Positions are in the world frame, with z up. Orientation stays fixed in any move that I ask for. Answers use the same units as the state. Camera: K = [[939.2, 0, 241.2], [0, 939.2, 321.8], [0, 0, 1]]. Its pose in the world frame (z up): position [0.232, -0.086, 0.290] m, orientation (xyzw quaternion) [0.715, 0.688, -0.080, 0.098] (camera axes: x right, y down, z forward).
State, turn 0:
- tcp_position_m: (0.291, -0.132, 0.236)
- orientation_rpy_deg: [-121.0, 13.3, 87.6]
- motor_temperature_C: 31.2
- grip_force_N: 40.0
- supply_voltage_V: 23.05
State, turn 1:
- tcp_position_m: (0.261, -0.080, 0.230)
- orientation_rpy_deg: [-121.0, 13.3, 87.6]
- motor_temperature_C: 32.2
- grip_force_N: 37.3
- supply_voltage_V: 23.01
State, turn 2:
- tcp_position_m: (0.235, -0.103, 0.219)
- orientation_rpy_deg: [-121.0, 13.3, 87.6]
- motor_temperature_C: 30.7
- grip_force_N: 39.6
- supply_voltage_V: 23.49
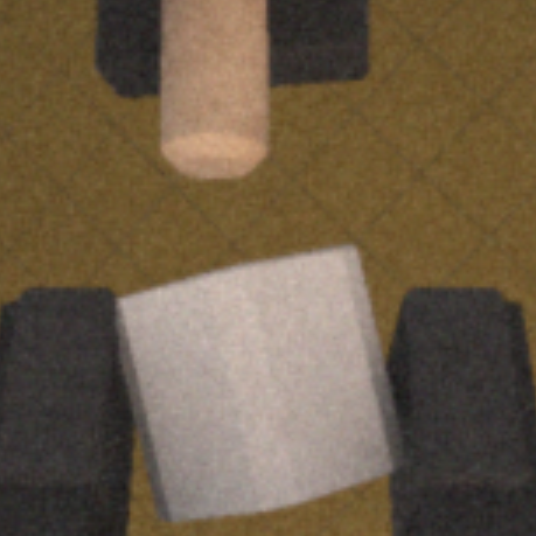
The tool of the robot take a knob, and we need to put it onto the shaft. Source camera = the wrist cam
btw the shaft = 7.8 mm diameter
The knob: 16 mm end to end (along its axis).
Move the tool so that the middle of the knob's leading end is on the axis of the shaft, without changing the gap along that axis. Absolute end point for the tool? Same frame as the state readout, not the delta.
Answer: (0.234, -0.103, 0.224)
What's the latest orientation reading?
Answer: [-121.0, 13.3, 87.6]
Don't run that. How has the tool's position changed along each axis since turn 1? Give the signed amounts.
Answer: (-0.026, -0.023, -0.011)
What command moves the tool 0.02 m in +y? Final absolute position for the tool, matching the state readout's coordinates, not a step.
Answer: (0.235, -0.083, 0.219)
